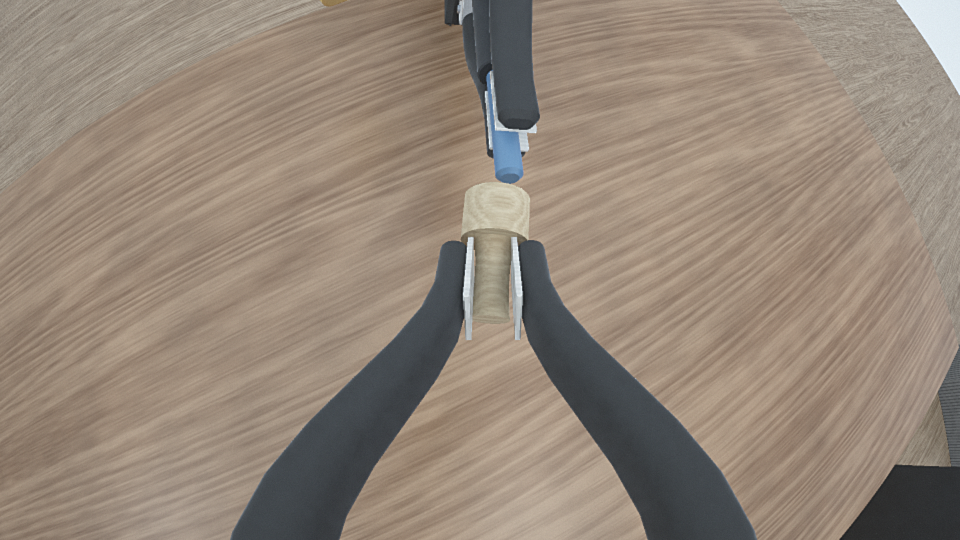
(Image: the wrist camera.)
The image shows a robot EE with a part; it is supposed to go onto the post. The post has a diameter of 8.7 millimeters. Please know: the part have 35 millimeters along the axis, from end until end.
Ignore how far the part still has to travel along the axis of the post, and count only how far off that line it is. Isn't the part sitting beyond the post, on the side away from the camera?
No

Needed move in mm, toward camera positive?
-4 mm

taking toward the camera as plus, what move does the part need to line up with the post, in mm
-4 mm

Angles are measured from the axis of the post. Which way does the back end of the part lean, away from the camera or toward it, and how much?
Away from the camera, 2 degrees.

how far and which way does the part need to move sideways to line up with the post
4 mm right

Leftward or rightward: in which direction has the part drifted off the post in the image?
Leftward

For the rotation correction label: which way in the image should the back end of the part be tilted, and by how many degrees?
Right, 8°
